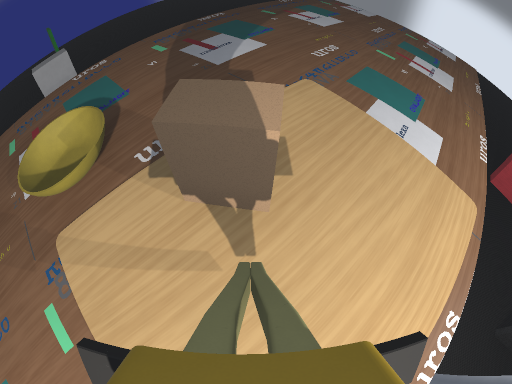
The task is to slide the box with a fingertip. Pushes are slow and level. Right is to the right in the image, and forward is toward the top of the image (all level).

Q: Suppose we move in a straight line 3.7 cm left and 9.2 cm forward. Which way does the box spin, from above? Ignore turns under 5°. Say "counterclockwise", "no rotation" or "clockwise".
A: clockwise

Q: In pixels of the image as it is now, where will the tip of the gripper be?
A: (211, 169)

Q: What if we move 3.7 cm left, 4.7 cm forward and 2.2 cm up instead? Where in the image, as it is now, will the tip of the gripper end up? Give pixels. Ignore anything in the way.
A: (200, 199)
